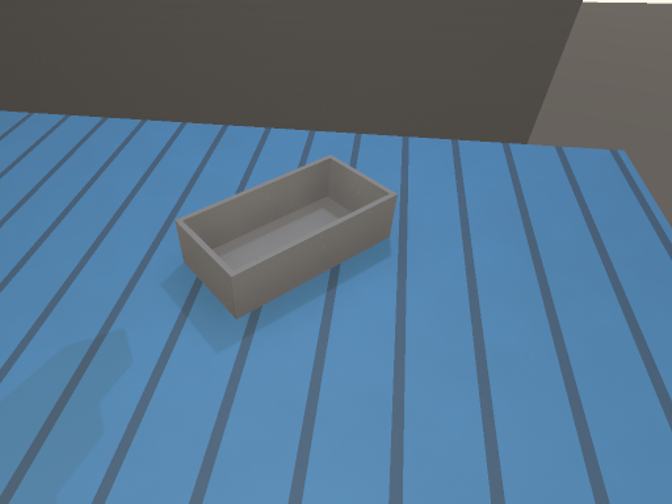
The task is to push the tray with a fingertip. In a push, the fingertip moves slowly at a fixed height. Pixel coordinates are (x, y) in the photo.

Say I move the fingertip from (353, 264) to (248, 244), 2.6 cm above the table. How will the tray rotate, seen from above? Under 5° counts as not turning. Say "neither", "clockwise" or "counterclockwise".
clockwise

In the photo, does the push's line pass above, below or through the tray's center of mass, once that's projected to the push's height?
Below it

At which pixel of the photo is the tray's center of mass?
(288, 234)
